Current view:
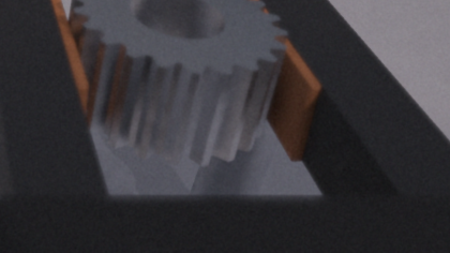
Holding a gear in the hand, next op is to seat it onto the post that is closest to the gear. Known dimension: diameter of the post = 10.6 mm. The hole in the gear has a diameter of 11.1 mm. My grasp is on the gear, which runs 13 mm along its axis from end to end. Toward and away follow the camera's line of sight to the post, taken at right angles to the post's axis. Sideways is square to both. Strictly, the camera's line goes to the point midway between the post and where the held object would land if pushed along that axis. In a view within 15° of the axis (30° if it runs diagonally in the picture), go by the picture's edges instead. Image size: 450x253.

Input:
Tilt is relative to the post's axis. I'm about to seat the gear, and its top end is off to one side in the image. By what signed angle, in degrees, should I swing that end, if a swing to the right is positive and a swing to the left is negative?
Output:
3.2°
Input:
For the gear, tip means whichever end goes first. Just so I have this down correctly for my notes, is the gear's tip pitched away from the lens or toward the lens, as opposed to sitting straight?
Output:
Toward
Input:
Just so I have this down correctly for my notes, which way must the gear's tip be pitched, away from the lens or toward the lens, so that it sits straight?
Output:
Away
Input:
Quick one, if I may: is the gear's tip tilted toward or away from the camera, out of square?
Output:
Toward
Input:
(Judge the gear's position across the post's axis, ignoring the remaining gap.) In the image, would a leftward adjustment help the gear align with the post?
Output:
Yes
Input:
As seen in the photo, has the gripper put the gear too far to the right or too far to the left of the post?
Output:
It has put it too far to the right.
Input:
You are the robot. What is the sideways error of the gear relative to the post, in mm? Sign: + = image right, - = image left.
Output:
+4.8 mm
